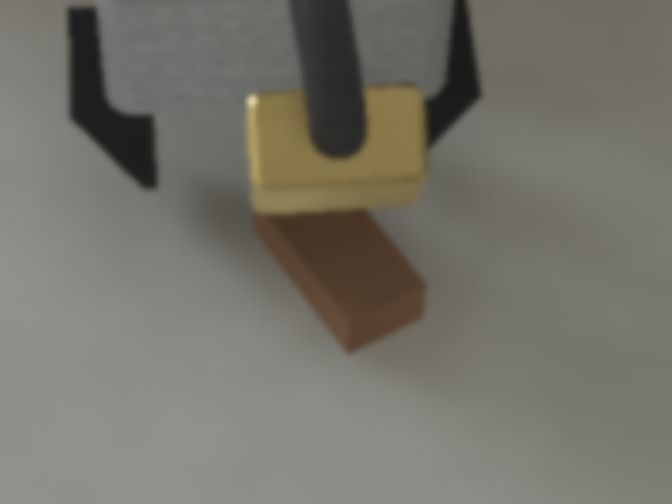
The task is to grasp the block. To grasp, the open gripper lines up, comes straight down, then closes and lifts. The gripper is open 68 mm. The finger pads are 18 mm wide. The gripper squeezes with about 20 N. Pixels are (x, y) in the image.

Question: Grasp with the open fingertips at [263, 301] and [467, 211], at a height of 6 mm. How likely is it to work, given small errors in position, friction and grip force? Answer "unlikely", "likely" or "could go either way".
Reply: likely
